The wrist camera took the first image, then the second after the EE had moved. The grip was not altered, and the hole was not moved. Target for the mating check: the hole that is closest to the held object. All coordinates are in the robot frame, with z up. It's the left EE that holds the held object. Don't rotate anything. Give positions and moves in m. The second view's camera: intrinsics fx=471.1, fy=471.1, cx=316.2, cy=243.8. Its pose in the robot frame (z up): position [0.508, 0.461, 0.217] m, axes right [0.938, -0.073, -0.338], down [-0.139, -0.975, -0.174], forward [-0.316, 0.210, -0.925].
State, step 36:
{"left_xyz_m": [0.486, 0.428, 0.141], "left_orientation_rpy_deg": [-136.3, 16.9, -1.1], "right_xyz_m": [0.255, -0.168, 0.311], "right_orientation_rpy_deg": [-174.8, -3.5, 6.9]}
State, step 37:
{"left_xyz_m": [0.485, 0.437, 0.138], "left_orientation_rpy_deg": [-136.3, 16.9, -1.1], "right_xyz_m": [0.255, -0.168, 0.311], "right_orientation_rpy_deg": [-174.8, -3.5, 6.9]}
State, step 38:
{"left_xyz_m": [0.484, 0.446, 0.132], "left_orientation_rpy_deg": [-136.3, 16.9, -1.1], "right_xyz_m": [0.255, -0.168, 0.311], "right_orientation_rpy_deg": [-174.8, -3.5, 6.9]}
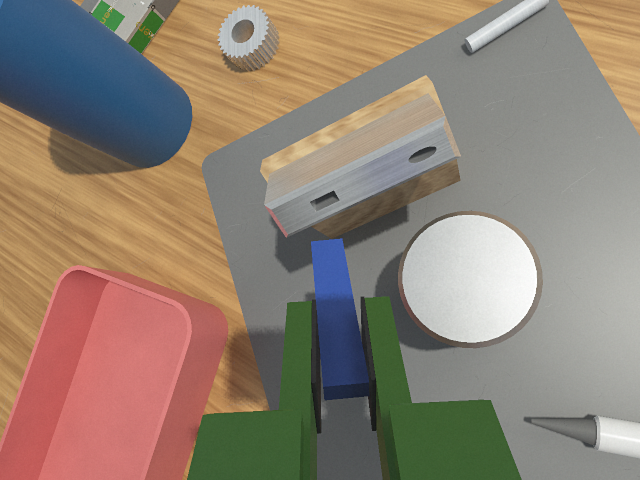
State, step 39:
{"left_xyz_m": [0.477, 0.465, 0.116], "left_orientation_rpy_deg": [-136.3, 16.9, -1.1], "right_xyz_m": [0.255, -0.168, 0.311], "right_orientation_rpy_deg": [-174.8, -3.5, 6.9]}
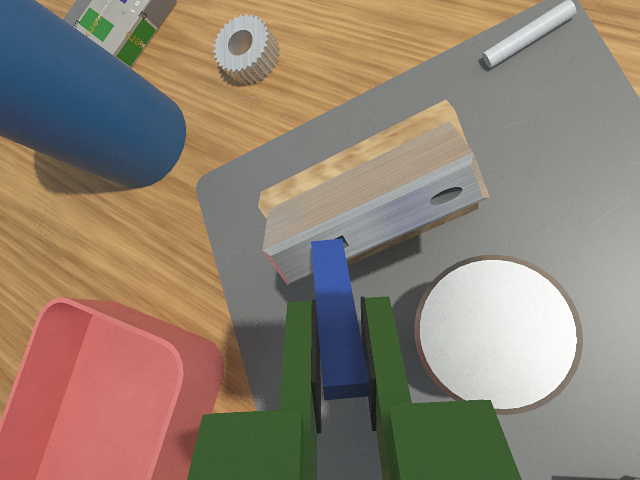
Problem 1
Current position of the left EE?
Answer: [0.477, 0.465, 0.116]
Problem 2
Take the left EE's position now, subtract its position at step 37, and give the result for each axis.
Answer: [-0.008, 0.028, -0.022]
